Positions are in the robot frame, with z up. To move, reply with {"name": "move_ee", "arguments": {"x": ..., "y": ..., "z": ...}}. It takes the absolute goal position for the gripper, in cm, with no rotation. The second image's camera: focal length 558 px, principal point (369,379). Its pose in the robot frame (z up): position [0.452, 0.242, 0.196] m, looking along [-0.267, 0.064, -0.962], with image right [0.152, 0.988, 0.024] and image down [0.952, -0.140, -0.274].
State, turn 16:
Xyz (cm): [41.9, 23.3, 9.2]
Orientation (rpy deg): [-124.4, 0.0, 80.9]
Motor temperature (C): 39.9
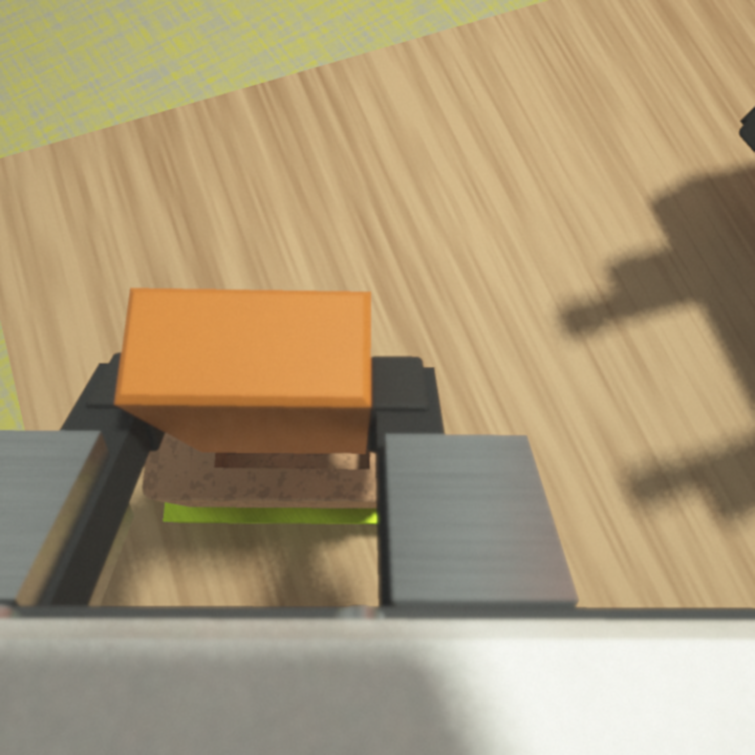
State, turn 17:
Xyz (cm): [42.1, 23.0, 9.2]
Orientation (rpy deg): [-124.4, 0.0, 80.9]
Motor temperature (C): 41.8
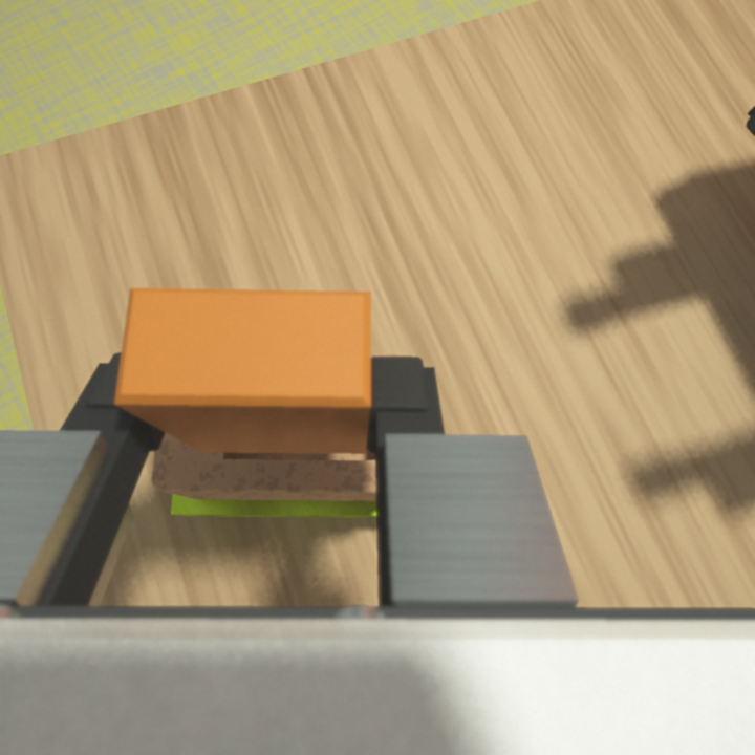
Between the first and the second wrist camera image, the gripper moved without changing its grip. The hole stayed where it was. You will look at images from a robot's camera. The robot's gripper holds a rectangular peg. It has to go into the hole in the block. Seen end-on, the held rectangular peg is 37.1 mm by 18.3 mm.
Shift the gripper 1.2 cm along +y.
{"name": "move_ee", "arguments": {"x": 42.1, "y": 24.2, "z": 9.2}}
